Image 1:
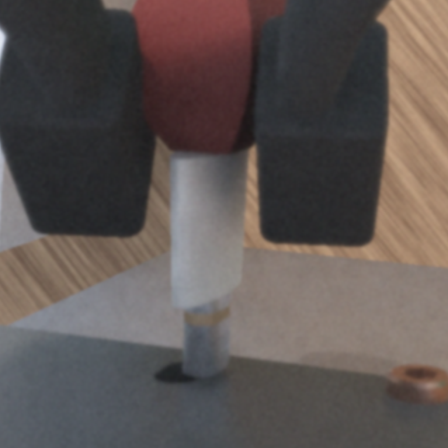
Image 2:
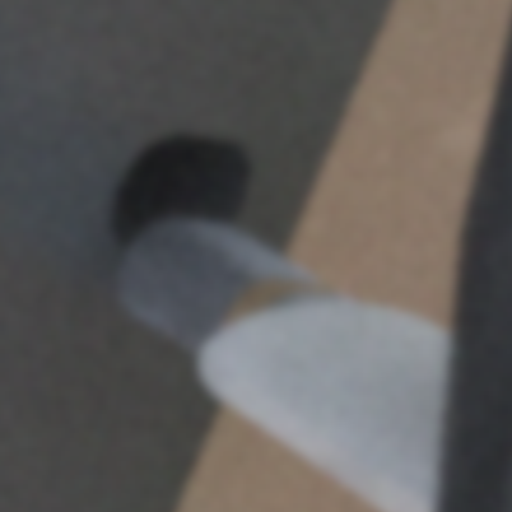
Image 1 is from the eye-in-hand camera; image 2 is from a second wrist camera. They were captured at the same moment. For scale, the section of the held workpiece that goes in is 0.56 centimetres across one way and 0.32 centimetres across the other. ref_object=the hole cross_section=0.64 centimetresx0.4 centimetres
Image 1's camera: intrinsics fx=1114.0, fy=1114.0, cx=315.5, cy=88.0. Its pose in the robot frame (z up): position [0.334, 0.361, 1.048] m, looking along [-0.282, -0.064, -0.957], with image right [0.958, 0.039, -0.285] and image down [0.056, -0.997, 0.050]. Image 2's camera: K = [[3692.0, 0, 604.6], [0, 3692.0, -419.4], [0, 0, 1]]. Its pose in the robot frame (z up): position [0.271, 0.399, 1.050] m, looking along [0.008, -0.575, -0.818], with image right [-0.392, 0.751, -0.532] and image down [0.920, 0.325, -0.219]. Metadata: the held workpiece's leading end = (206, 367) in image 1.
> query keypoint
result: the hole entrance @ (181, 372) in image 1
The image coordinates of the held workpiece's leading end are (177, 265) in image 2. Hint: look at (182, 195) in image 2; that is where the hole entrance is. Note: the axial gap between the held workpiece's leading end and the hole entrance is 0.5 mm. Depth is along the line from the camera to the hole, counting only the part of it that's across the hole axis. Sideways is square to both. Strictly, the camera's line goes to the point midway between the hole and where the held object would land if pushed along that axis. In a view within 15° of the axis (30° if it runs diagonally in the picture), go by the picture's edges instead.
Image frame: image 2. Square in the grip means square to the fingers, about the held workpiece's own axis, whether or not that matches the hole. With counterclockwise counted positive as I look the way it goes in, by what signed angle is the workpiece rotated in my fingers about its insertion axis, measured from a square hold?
-16°

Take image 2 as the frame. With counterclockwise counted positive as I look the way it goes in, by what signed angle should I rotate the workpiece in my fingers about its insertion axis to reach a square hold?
16°

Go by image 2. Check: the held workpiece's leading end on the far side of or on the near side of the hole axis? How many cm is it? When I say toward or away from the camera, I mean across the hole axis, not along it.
Far side, 0.11 cm

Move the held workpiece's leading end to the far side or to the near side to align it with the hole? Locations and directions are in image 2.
Near side

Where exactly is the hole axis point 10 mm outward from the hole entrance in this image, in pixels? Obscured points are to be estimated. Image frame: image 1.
(185, 262)

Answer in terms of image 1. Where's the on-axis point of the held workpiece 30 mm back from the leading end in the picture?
(215, 34)

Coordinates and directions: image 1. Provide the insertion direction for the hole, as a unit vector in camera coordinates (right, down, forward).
[-0.04, 1.00, 0.06]

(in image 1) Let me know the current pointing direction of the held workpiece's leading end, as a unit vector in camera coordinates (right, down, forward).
[-0.03, 1.00, 0.06]

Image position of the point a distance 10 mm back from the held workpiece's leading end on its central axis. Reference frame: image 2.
(404, 406)

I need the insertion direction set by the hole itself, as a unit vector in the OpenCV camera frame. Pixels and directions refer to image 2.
[-0.75, -0.32, 0.58]

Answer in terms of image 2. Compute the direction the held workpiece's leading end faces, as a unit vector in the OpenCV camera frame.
[-0.75, -0.32, 0.58]

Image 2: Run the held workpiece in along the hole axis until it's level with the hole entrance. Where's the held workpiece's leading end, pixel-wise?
(166, 258)

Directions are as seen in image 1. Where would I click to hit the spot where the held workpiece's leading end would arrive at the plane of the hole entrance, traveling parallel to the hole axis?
(205, 373)

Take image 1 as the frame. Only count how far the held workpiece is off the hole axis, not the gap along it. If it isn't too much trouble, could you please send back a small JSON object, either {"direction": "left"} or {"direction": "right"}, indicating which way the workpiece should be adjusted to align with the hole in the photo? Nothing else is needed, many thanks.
{"direction": "left"}

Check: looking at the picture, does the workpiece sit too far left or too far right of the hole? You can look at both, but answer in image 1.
Too far right
